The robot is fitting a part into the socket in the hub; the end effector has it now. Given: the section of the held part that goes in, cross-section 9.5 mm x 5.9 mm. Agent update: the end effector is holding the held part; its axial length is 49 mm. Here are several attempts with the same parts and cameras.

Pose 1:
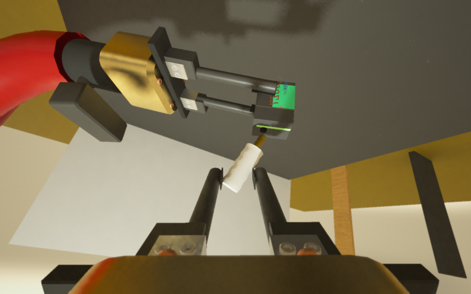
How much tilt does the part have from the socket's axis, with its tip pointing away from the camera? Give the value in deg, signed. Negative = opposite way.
-4
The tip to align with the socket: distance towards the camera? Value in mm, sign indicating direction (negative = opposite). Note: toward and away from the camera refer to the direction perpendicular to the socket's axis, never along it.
-7.7
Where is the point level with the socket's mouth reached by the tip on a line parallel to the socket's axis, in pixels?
(264, 125)

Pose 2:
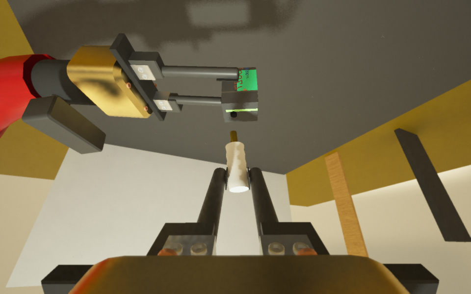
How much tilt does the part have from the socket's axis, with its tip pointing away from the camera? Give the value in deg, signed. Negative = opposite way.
1
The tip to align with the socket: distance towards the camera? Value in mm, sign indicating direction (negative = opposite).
-4.7
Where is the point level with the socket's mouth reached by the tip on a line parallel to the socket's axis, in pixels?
(233, 111)

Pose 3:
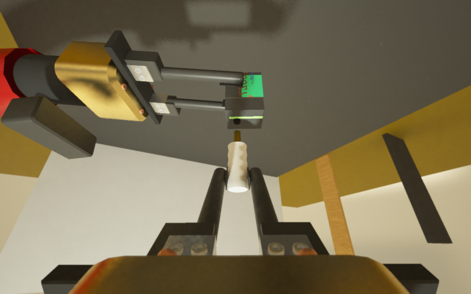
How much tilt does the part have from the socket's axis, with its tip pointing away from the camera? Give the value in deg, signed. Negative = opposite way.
0
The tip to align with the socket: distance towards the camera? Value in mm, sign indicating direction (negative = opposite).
0.1
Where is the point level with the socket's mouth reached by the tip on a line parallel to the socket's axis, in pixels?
(237, 121)

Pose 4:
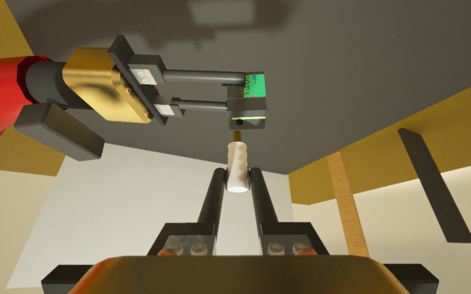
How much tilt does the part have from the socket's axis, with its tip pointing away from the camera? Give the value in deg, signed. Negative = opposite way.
1
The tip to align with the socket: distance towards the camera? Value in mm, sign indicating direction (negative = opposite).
0.7
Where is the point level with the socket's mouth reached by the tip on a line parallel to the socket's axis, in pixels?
(237, 122)

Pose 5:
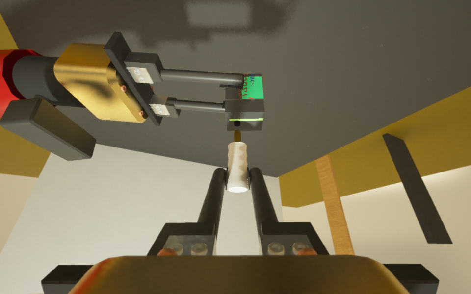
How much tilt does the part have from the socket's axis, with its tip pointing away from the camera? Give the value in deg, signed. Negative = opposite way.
0
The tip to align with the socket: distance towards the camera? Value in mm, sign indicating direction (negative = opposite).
0.0
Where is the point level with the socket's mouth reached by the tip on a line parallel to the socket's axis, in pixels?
(237, 123)

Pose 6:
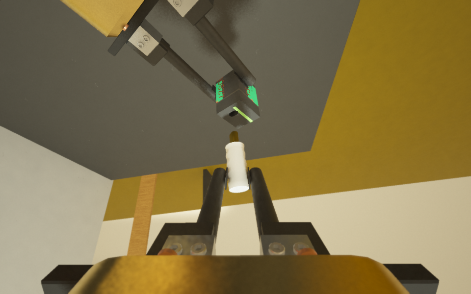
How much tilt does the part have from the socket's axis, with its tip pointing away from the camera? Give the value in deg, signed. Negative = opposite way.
-1
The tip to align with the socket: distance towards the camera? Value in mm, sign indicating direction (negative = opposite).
-2.3
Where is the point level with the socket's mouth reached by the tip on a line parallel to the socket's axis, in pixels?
(231, 112)

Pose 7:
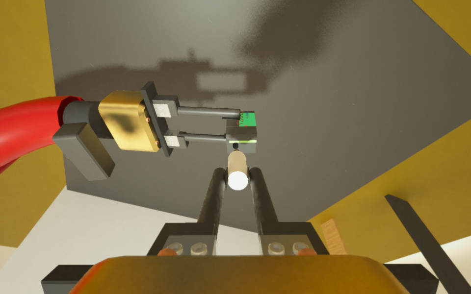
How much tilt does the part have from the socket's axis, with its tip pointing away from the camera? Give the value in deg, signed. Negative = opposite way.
22
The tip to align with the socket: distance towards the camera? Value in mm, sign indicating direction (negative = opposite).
-13.1
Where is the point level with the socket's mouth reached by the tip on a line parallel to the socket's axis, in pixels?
(236, 136)

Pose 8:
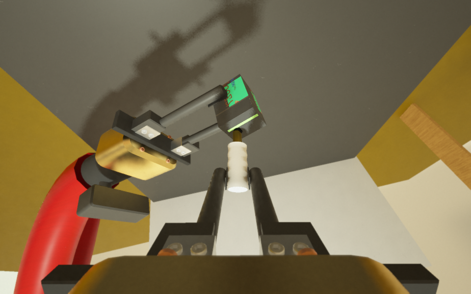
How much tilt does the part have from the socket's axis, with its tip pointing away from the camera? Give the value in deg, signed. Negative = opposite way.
-5
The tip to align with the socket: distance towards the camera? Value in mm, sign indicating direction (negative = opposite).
0.6
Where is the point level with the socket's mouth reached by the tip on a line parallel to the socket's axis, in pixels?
(236, 131)
